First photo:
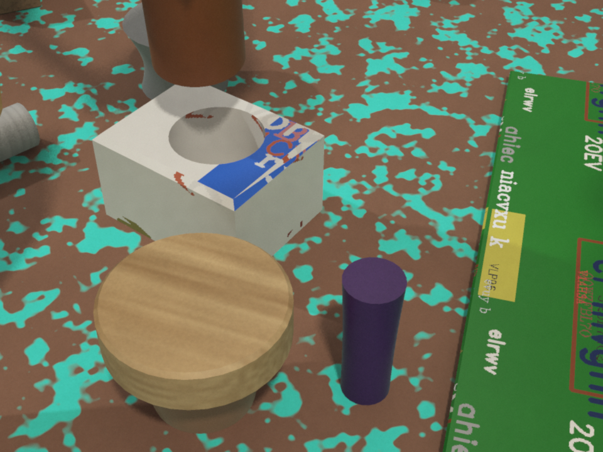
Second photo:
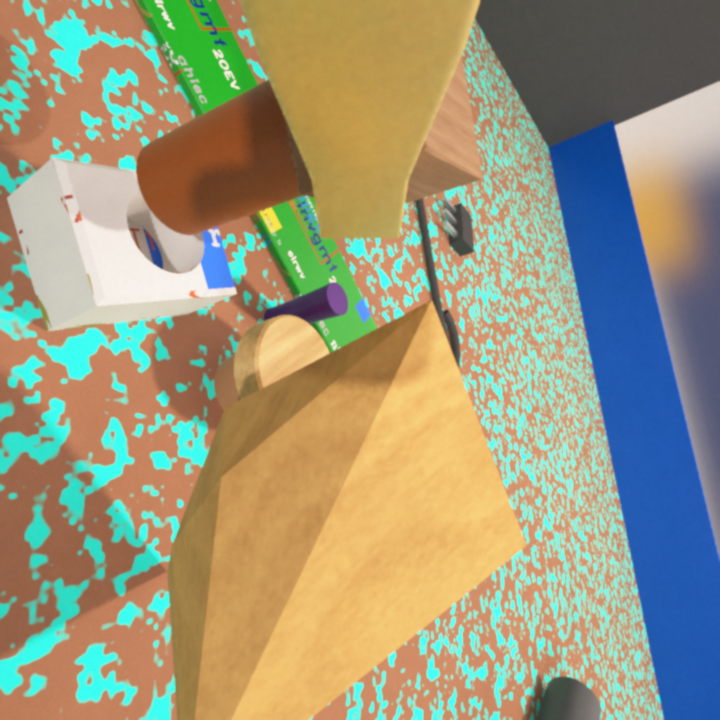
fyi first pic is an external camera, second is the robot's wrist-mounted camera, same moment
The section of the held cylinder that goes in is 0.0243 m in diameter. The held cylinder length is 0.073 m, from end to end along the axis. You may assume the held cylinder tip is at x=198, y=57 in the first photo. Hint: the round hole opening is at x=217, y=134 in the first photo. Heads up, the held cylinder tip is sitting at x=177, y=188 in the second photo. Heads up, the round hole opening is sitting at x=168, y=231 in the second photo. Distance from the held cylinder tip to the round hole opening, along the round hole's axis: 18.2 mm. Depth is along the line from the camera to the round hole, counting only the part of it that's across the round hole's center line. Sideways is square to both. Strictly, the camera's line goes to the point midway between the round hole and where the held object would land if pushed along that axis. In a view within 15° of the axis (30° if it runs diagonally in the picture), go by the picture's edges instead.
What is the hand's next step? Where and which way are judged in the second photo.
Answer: Swing the held cylinder's back end 6 degrees up in the image, pivoting on its leading end. Shift the held cylinder 8.0 mm down in the image and 5.6 mm farther from the camera. Then push it straight in.
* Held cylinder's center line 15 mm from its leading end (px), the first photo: x=193, y=8
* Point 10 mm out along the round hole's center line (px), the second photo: x=189, y=219
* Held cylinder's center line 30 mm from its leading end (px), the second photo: x=266, y=149
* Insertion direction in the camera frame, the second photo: [-0.81, 0.21, 0.55]
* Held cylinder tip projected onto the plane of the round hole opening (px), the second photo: x=137, y=214
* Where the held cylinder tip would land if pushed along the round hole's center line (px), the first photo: x=203, y=115
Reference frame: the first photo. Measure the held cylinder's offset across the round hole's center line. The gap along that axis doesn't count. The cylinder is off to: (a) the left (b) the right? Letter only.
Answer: a
